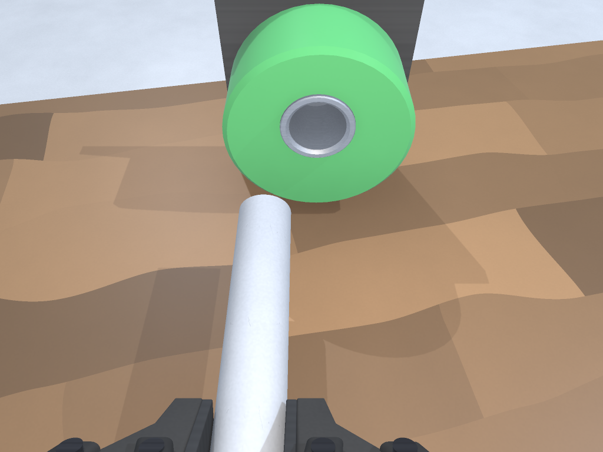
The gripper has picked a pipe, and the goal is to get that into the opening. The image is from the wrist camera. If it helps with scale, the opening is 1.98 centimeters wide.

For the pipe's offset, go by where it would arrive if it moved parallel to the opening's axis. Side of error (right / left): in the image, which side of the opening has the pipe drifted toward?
Left
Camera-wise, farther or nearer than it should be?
Farther
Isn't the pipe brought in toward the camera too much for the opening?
No
